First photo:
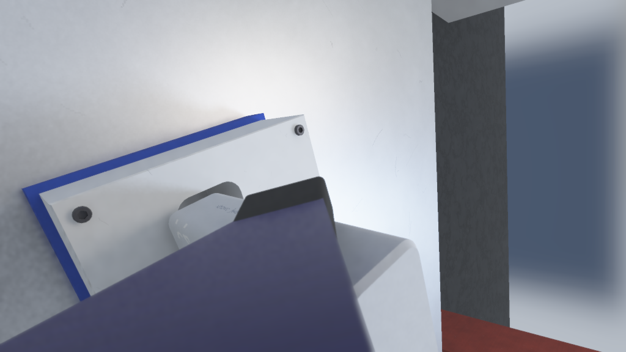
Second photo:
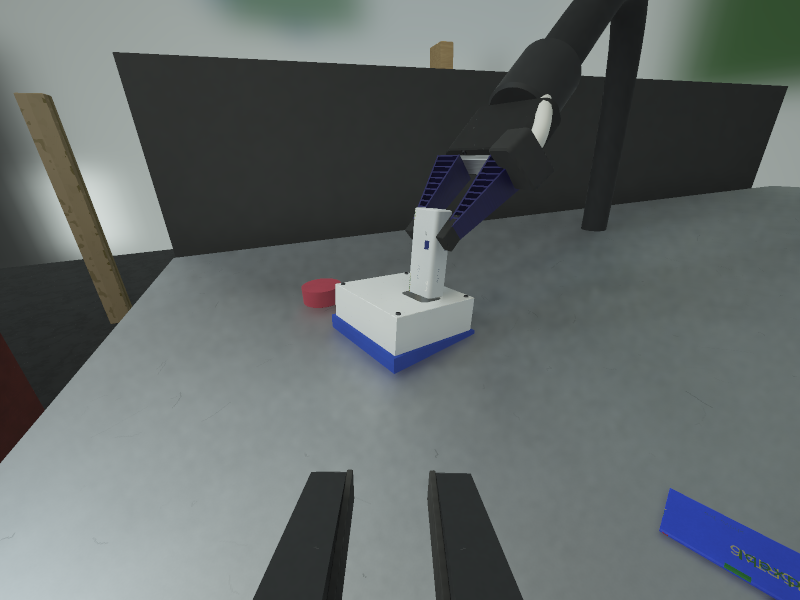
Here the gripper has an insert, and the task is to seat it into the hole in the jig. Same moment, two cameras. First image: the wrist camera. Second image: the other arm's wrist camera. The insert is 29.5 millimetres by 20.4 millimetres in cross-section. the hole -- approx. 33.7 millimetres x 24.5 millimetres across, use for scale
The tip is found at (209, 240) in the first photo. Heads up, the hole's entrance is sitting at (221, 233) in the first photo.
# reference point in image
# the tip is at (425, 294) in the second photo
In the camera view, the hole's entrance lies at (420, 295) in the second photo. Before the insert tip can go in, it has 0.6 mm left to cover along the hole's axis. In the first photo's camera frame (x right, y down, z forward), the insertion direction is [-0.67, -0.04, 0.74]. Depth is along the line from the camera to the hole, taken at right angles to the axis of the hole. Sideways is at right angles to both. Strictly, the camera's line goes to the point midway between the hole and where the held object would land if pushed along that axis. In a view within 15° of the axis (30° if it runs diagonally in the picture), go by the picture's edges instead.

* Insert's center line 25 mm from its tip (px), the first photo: (245, 258)
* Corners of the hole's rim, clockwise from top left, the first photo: (172, 204), (236, 176), (262, 256), (206, 292)
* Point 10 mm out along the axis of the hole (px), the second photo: (421, 285)
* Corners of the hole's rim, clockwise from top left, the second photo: (399, 292), (418, 288), (443, 298), (423, 303)
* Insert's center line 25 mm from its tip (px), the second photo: (427, 268)
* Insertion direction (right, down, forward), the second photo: [-0.05, 0.94, 0.33]
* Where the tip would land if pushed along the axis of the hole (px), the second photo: (425, 294)
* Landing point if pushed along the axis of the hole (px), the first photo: (208, 239)
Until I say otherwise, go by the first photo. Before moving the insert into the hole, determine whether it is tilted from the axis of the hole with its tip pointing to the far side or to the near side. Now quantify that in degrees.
1° to the far side
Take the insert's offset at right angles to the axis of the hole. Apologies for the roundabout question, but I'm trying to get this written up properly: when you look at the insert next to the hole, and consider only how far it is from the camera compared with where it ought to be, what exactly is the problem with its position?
It's too close to the camera
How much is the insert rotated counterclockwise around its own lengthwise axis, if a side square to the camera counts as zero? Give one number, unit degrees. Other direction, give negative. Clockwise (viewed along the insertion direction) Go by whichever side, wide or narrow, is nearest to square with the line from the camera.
-35
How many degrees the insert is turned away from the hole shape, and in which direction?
2° counterclockwise
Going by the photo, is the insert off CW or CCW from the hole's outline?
It's off 2° CCW.
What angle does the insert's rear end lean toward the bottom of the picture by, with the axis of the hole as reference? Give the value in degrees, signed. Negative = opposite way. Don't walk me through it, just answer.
+2
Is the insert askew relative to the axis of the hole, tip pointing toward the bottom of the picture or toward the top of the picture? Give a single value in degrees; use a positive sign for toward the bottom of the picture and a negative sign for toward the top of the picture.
-2
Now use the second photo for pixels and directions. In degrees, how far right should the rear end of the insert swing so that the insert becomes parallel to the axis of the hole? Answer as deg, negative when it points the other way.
-1
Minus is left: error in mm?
4.0 mm
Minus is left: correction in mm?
-4.0 mm
